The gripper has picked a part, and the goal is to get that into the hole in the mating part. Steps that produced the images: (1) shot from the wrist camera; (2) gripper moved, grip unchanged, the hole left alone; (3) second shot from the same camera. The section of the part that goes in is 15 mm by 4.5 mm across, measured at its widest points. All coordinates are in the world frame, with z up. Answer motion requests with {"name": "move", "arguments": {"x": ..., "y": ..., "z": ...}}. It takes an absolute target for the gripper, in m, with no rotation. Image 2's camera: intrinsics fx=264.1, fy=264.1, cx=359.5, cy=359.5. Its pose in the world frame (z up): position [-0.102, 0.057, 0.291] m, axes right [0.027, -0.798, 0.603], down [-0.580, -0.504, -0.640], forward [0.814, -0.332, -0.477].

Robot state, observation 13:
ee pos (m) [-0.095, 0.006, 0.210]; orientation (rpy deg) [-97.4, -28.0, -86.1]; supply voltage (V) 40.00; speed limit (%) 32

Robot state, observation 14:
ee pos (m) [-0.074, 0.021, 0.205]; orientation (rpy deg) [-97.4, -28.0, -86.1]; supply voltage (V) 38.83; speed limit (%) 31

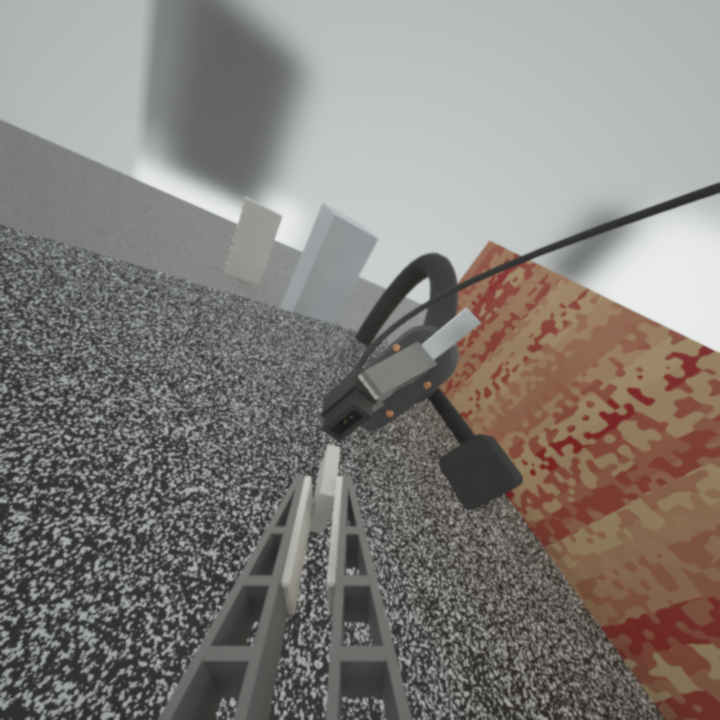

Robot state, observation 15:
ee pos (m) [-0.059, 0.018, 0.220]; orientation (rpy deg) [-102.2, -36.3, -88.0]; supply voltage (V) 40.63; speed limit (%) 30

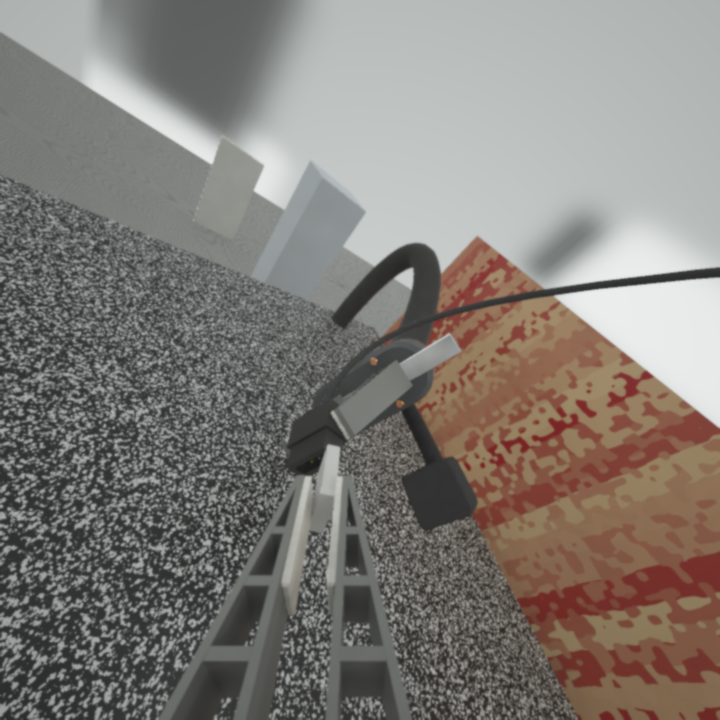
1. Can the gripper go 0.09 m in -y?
{"name": "move", "arguments": {"x": -0.059, "y": -0.072, "z": 0.220}}

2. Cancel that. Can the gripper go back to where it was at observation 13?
{"name": "move", "arguments": {"x": -0.095, "y": 0.006, "z": 0.210}}
